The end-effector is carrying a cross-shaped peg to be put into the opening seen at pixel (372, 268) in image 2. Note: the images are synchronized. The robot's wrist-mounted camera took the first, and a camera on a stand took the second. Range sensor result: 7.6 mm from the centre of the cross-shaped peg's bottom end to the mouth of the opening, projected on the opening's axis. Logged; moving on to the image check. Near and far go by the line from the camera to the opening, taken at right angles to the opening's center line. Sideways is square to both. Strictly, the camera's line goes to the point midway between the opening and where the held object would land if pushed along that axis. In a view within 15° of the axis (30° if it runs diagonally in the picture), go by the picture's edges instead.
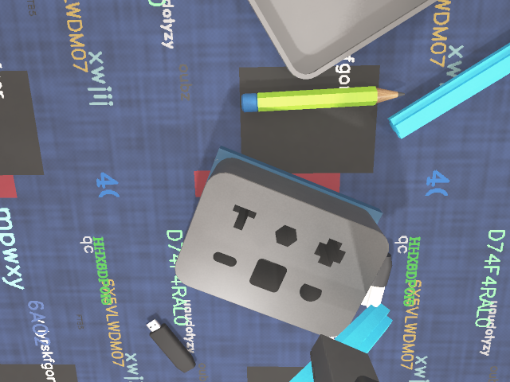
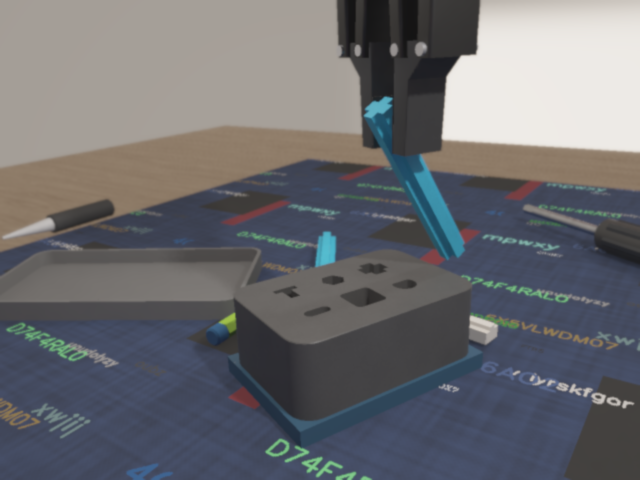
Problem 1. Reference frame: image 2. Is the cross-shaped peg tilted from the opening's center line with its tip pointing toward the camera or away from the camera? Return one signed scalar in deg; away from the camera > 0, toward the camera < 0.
+25

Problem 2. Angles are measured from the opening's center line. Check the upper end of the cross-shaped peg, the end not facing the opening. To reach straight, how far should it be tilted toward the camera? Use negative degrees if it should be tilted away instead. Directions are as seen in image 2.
-25°

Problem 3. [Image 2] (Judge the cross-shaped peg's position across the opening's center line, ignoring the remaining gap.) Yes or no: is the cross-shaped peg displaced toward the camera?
No

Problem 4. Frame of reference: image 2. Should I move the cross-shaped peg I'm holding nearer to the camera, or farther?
I should move it nearer.

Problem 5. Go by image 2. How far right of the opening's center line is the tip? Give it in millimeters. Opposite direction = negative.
+39.0

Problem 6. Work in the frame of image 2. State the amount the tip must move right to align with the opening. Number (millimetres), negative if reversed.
-39.0

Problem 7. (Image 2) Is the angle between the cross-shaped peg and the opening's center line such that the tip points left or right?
Right

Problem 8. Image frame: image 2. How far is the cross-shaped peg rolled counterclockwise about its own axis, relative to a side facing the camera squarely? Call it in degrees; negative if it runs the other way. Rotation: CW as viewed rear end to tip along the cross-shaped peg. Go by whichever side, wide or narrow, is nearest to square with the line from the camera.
+27
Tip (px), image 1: (379, 316)
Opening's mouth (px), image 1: (329, 252)
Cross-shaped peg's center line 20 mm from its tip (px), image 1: (366, 330)
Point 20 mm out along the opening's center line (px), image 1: (335, 271)
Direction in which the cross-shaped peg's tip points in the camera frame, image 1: [0.55, -0.05, 0.83]
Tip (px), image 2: (452, 249)
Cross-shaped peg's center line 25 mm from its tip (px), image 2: (434, 215)
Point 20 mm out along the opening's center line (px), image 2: (372, 230)
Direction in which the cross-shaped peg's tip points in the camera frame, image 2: [0.48, 0.67, 0.57]
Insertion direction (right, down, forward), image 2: [0.04, 0.94, 0.33]
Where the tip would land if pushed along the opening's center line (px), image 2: (451, 264)
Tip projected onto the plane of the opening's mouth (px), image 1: (375, 307)

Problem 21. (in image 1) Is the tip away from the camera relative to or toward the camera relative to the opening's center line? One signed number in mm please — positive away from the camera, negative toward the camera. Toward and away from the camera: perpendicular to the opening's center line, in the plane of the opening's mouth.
+38.3

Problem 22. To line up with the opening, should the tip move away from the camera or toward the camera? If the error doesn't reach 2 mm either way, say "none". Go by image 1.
Toward

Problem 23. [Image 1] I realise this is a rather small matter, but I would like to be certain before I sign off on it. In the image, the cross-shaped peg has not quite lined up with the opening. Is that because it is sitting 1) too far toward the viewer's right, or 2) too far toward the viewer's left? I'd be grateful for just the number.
1
